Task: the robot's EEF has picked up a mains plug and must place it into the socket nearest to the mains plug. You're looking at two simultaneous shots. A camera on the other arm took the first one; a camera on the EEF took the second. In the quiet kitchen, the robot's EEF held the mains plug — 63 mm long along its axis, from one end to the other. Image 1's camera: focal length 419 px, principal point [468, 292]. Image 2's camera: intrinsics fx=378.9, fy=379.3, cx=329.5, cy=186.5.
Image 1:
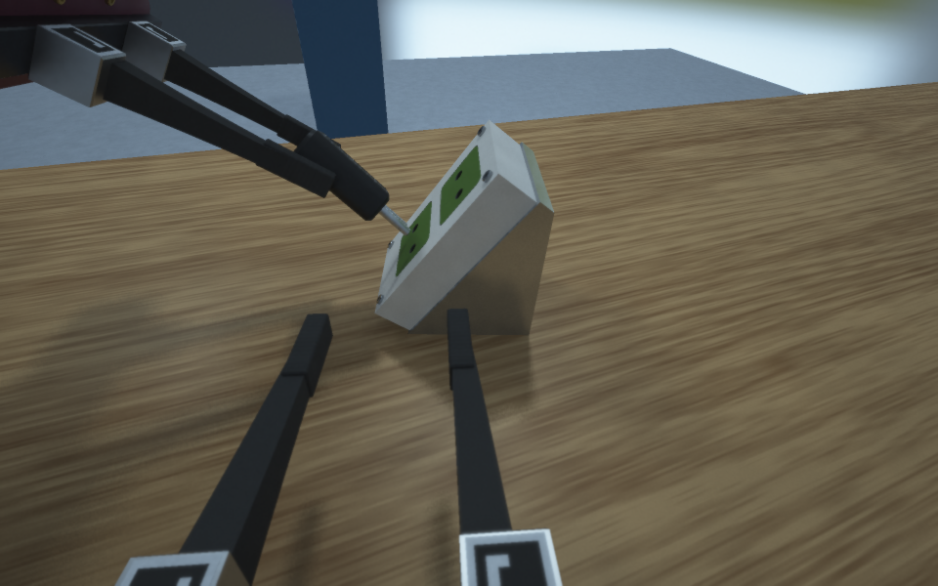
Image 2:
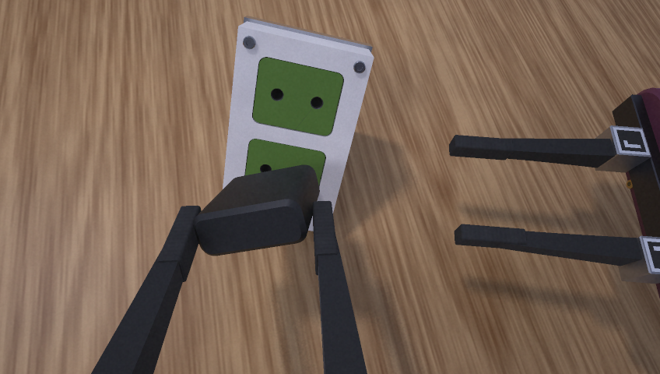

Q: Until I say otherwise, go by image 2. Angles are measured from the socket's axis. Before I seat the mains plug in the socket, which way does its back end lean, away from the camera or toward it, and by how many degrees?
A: Toward the camera, by 7 degrees.
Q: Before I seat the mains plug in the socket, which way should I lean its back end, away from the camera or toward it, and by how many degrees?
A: Away from the camera, by 7 degrees.
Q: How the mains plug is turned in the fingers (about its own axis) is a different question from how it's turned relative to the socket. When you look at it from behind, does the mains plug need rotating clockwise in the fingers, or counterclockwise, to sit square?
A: clockwise
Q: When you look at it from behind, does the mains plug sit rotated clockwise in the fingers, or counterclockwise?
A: counterclockwise
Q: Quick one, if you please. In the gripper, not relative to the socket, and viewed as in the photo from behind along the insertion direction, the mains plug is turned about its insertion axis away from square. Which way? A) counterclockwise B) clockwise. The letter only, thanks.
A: A
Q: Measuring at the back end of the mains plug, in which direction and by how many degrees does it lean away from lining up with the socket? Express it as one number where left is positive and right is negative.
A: +8°
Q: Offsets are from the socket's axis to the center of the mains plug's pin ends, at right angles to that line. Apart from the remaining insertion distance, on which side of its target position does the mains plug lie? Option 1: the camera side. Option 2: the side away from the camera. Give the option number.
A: 1
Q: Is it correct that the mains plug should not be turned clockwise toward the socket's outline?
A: No
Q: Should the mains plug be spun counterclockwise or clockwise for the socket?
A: Clockwise
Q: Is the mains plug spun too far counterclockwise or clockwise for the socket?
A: Counterclockwise
